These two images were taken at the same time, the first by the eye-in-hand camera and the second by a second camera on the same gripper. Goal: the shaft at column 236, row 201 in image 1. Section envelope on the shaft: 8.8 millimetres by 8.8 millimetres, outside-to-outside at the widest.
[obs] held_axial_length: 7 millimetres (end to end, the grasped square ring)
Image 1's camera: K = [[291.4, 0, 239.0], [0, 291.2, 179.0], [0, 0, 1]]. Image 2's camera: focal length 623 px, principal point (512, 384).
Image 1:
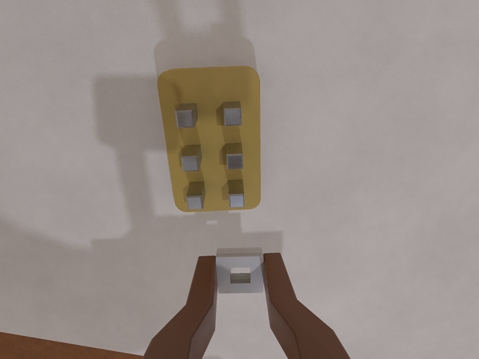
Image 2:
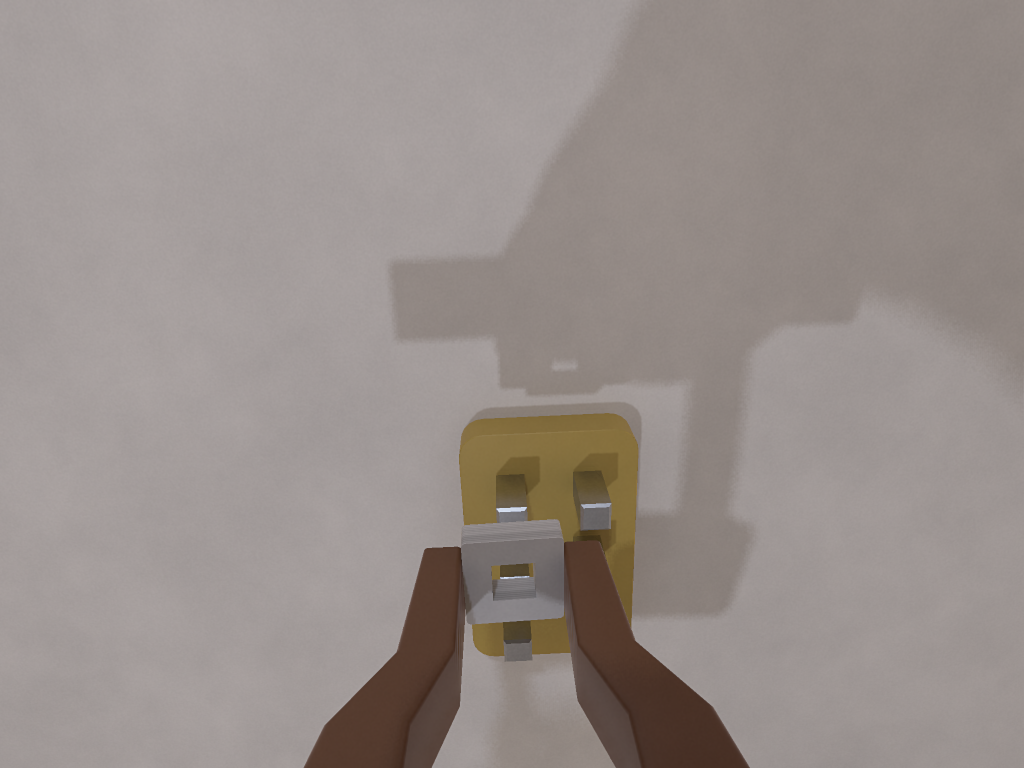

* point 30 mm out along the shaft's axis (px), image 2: (515, 593)
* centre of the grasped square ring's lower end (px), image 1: (240, 265)
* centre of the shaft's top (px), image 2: (512, 522)
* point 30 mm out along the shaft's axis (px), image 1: (237, 232)
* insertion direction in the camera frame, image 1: [-0.03, -0.42, 0.91]

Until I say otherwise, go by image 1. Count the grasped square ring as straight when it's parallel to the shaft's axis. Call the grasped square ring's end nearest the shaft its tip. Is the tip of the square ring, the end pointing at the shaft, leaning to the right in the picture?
Yes
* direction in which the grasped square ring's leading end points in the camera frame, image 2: [-0.06, -0.38, 0.92]

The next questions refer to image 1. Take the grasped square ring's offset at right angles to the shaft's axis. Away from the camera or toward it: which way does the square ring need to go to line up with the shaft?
toward

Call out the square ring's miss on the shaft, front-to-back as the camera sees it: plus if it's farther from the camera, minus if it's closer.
+14.6 mm
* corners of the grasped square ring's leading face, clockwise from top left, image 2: (461, 524), (559, 518), (560, 596), (467, 602)

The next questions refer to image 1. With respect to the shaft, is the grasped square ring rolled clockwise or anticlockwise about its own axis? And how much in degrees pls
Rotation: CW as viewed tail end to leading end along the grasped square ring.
0°
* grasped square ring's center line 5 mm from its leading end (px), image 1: (240, 272)
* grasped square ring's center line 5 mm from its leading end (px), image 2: (513, 576)
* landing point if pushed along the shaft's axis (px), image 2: (508, 477)
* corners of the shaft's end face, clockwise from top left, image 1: (230, 196), (242, 195), (243, 206), (230, 207)
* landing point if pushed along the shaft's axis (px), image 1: (238, 222)
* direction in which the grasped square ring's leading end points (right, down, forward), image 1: [0.01, -0.41, 0.91]
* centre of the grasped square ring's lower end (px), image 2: (512, 561)

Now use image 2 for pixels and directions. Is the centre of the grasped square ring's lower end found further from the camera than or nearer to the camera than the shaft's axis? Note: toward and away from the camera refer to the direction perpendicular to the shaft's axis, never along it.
nearer
